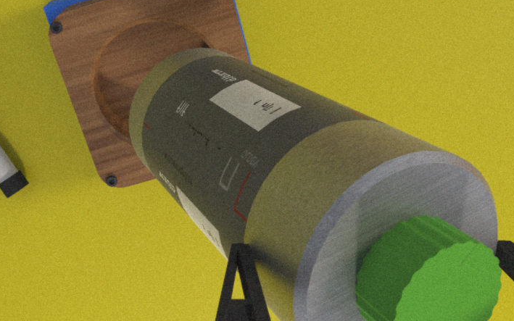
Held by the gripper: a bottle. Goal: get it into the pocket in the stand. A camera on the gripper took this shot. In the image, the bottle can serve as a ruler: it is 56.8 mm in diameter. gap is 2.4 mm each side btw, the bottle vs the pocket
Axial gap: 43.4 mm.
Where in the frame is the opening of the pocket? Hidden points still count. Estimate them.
[157, 86]

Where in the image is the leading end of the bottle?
[193, 115]

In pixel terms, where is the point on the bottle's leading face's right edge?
[251, 102]

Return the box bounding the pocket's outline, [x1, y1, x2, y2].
[93, 22, 221, 145]

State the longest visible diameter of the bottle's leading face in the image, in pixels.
129 px

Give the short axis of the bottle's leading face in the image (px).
112 px

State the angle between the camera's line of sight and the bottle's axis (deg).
29°

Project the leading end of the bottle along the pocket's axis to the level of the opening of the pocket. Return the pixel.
[188, 86]

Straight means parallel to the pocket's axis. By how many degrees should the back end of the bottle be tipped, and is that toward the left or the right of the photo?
19°, toward the left.

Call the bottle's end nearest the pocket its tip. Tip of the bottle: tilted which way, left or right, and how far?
19° to the left

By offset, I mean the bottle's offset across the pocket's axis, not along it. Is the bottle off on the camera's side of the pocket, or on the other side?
the other side

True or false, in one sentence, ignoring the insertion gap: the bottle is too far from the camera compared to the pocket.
True, it is too far from the camera.

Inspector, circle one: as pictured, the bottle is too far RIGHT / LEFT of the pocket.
Right

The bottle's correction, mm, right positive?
-14.5 mm
